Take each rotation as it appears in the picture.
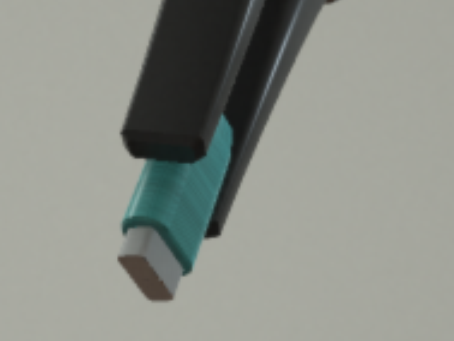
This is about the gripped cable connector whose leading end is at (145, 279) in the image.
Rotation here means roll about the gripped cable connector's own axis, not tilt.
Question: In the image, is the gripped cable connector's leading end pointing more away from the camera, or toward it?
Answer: toward
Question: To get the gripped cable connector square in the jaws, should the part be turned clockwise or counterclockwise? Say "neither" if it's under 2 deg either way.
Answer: clockwise
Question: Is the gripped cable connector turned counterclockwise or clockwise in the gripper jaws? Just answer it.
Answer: counterclockwise
